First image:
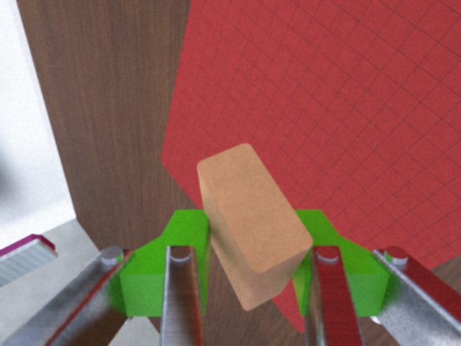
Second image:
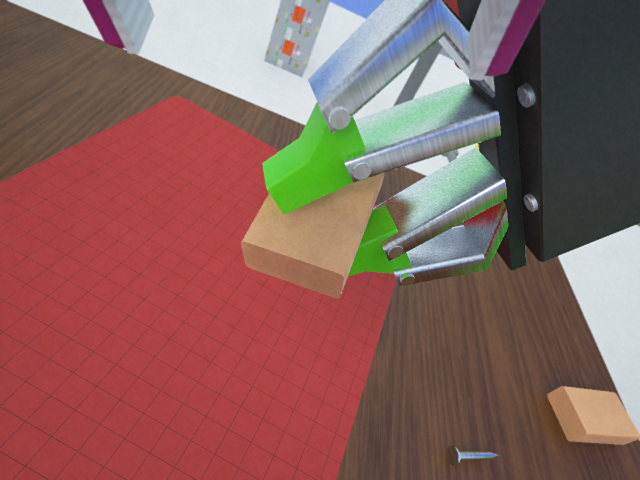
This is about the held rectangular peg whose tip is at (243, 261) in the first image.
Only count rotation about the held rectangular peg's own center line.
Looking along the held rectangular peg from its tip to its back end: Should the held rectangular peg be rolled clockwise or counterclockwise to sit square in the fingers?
Counterclockwise

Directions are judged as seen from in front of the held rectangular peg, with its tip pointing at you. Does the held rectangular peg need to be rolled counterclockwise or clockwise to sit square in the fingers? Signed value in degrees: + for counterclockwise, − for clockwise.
+27

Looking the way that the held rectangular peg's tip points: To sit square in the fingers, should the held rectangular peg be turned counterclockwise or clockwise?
Clockwise

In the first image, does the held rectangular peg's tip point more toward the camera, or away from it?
Away
